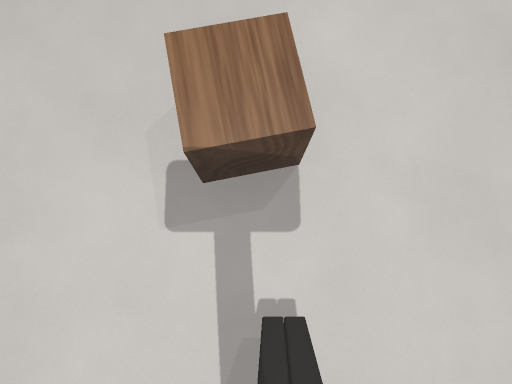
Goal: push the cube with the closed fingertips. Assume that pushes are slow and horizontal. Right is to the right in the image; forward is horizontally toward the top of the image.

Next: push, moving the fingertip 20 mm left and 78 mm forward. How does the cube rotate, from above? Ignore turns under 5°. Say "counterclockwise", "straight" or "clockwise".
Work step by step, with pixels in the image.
The push goes from (282, 339) to (228, 126).
In the image, it goes mostly up.
The center of mass is at (240, 107). Projected to the push's height, it's at (240, 114).
The push's line passes left of the center of mass.
Pushing up, left of the center of mass, turns it clockwise.
Answer: clockwise
